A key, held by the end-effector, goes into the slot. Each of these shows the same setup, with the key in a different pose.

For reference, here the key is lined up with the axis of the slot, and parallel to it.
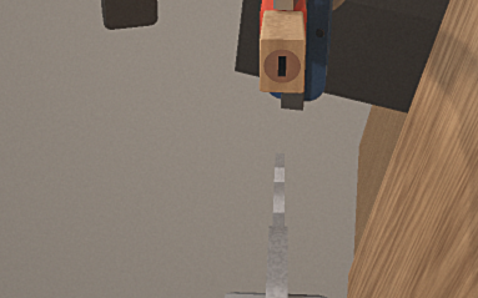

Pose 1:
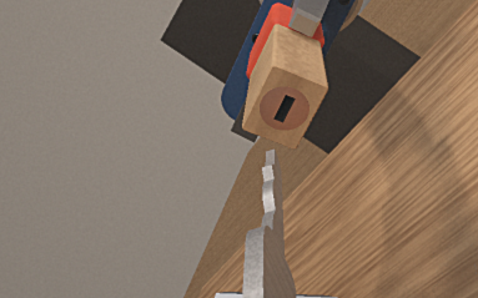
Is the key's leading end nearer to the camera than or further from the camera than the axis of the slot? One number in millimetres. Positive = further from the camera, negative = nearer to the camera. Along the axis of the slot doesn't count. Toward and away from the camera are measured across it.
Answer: 7
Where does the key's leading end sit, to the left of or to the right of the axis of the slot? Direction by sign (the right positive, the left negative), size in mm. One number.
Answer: -3
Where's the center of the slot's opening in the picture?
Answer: (284, 108)

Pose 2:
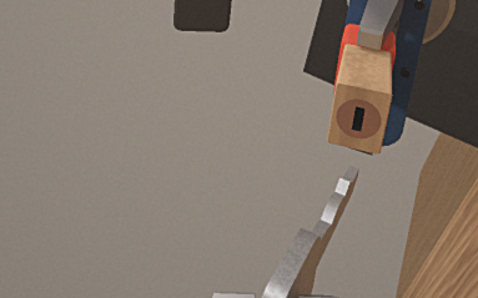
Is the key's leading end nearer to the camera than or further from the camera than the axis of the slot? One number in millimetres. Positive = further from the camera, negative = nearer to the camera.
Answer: -2
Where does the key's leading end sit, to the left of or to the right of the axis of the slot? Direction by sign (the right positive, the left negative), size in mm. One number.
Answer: 0
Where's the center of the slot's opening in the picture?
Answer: (358, 119)

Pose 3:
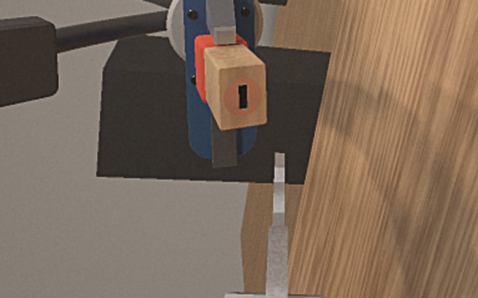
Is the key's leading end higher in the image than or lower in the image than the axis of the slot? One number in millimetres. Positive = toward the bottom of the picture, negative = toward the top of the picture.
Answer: 2
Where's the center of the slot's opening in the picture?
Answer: (243, 96)

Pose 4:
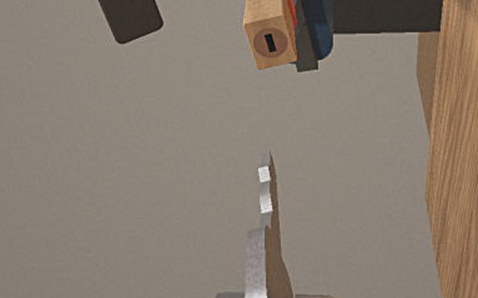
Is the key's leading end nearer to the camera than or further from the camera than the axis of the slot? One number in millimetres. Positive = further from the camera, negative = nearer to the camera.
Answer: -3
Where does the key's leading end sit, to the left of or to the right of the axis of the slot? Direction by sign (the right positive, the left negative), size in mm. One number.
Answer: -1
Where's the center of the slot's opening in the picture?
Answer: (270, 43)

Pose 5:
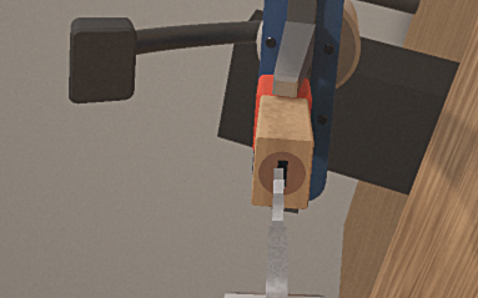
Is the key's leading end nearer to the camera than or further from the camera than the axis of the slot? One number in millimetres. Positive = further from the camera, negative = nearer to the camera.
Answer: -8
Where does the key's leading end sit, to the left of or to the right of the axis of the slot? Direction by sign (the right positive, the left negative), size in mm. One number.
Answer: -1
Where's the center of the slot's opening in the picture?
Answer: (282, 173)

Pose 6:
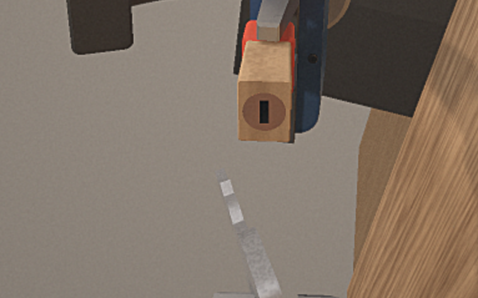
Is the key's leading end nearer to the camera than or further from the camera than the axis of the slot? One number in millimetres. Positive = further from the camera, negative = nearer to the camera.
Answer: 2
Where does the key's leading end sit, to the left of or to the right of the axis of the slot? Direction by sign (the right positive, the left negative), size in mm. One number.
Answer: -10
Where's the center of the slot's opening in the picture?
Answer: (264, 111)

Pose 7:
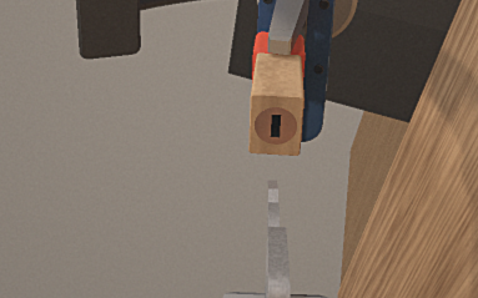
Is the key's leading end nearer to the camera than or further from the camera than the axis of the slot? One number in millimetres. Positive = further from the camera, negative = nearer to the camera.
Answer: 0
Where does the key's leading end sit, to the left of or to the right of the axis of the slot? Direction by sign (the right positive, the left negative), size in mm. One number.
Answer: 0
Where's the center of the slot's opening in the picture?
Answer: (275, 126)
